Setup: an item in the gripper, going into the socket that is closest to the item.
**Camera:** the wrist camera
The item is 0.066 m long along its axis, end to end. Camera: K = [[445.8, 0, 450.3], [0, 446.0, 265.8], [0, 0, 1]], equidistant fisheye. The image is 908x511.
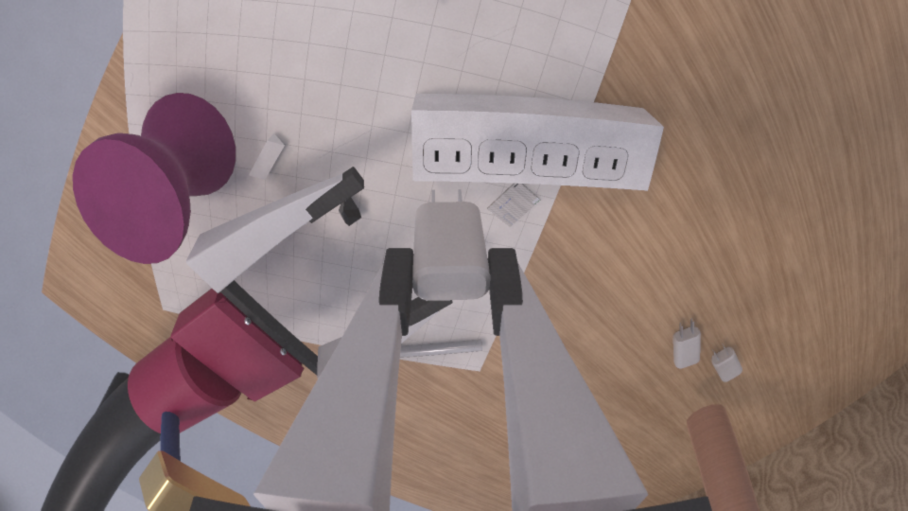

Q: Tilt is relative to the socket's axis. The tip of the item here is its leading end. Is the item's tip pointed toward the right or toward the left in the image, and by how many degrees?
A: Toward the left, 2°
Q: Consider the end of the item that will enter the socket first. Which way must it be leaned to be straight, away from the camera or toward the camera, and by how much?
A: Away from the camera, 2°
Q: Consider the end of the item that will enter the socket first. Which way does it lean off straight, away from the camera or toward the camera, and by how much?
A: Toward the camera, 2°
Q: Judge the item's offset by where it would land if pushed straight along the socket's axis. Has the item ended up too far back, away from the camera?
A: No
